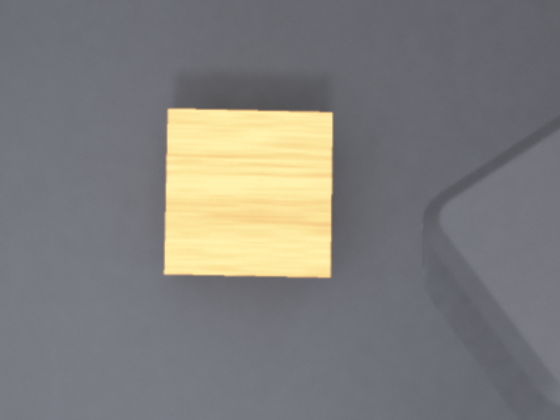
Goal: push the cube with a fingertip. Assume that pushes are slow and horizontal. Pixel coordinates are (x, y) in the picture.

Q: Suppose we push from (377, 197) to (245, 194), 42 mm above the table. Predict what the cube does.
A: It slides along with almost no turn.
